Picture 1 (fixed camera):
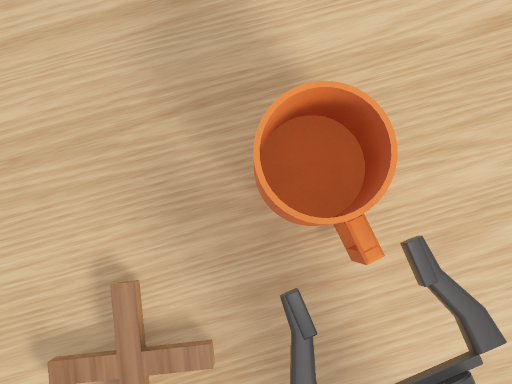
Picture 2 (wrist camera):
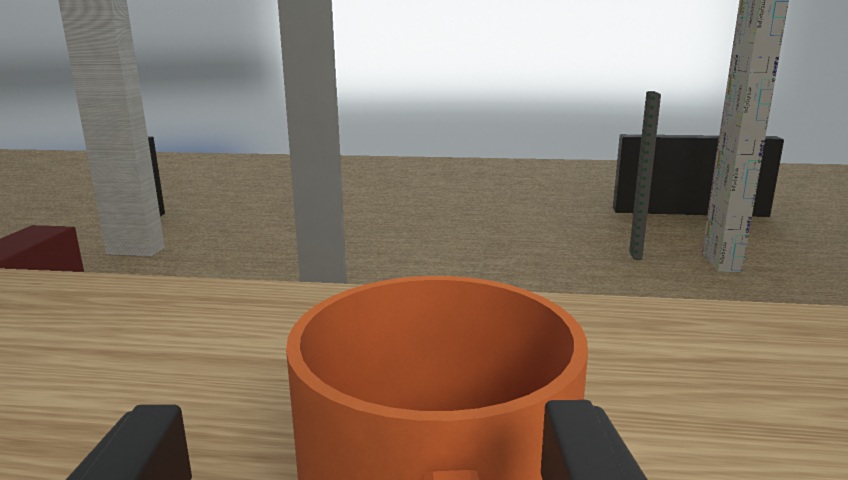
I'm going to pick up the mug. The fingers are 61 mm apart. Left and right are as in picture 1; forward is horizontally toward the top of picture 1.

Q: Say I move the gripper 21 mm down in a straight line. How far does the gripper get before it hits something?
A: All the way
